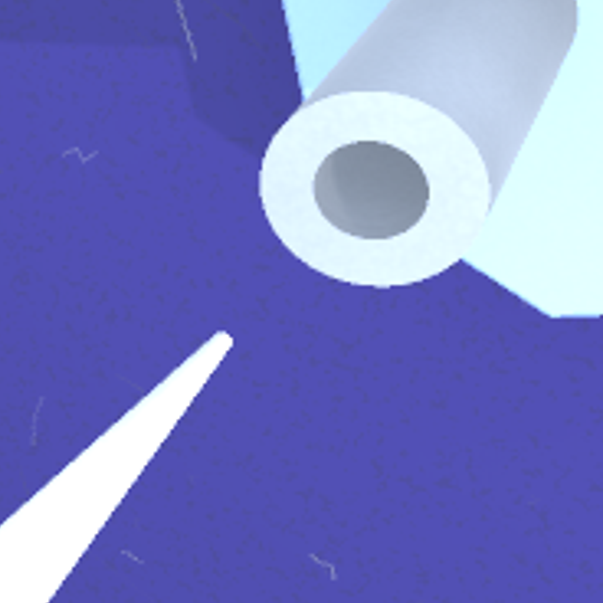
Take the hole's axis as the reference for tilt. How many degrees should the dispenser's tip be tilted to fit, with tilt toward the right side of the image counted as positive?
-7°
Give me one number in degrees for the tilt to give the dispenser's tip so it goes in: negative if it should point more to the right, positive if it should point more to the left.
+7°
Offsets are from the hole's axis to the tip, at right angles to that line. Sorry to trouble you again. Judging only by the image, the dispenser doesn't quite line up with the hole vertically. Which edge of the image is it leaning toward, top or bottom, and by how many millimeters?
Bottom, 18.1 mm
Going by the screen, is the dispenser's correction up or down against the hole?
The correction is up on the screen.
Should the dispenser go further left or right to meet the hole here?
right
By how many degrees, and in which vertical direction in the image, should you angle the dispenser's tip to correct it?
8° down
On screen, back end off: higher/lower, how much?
Lower, 8°
